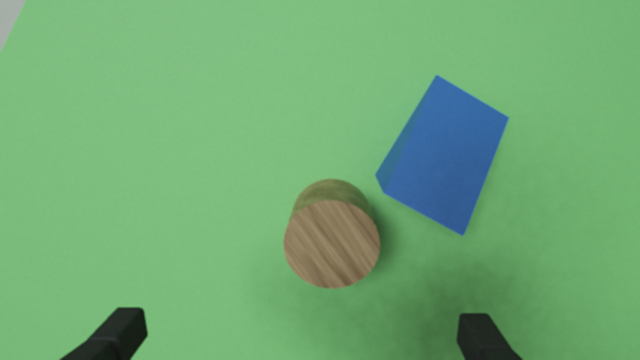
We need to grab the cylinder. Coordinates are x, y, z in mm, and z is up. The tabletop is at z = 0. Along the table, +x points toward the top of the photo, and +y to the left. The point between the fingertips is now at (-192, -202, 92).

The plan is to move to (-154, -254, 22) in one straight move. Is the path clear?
Yes.

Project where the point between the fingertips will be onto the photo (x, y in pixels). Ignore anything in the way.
(420, 162)

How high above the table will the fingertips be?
22 mm

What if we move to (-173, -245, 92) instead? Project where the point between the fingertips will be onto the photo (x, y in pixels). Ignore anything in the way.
(440, 276)
